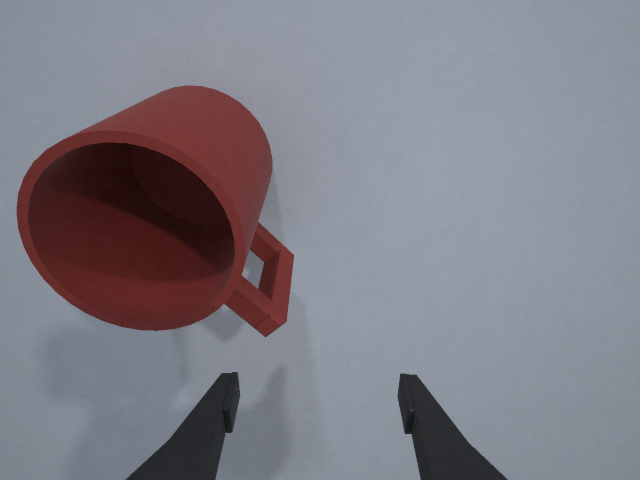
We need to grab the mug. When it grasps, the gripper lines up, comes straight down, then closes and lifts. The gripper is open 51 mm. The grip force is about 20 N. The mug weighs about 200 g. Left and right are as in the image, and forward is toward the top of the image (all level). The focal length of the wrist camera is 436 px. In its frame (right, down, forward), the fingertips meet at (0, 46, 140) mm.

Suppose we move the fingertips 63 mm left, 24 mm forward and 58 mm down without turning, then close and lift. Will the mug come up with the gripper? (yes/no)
no

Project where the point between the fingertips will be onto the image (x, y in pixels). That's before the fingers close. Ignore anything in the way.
(167, 235)

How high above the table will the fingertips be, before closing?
54 mm

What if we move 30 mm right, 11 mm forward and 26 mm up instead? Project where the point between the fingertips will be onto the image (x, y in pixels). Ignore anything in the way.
(435, 428)

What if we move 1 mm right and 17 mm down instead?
(322, 347)

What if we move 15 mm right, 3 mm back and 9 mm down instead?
(364, 369)
